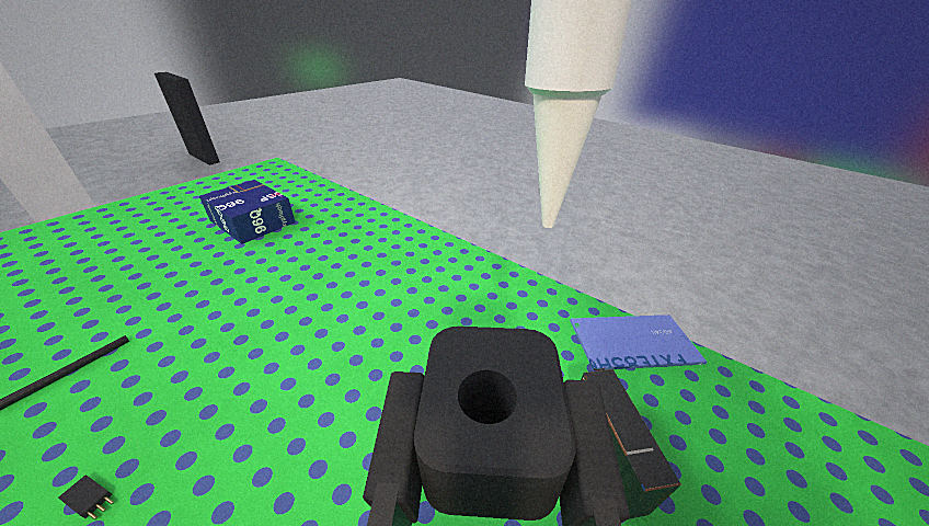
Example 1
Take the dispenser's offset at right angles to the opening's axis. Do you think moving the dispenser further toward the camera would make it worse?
No
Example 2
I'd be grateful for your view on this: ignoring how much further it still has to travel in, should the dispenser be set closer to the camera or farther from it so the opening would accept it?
closer
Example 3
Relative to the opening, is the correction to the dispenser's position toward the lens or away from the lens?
Toward the lens
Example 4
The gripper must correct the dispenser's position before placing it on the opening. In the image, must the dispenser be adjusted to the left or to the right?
To the left
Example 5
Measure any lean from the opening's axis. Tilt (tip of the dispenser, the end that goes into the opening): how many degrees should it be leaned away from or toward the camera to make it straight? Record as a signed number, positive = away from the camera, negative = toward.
3°
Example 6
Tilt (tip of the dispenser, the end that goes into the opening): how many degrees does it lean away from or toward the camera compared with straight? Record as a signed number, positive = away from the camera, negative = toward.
-3°
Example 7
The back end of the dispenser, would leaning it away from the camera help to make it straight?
No
